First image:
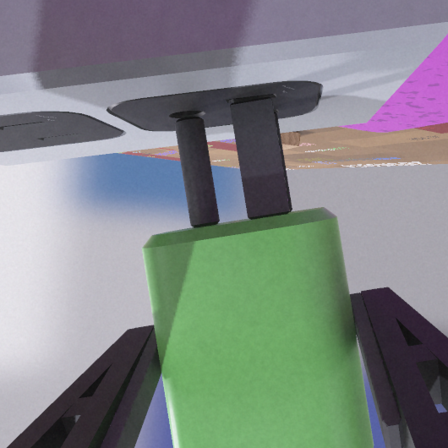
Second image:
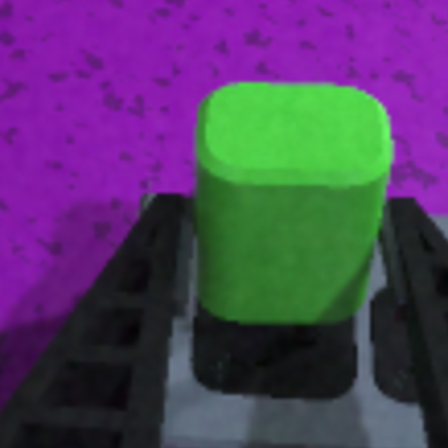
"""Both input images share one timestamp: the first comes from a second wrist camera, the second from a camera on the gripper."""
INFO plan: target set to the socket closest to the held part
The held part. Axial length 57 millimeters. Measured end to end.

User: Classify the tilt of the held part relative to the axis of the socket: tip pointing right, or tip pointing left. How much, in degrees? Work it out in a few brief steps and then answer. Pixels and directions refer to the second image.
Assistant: Tip at [274, 332]
50 mm back along its center line: [291, 154]
If it were straight, that would be at [304, 155]
The difference has a component of 12.7 px left
At about 6.28 px/mm, that's 12.7 / 6.28 = 2.0 mm
Its back end leans asin(2.0 / 50) = 2° that way, so its tip points right
Answer: 2° right
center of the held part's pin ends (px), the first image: [224, 113]
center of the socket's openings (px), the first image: [223, 110]
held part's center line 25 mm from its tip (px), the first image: [248, 265]
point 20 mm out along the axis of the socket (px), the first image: [237, 232]
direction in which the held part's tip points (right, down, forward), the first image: [-0.16, -0.99, 0.00]
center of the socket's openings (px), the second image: [275, 333]
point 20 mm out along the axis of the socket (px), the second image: [285, 272]
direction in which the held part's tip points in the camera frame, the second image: [-0.04, 0.82, 0.58]
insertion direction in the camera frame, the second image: [-0.08, 0.81, 0.58]
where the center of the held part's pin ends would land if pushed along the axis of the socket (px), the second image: [274, 333]
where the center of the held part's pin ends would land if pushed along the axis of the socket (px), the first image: [223, 110]
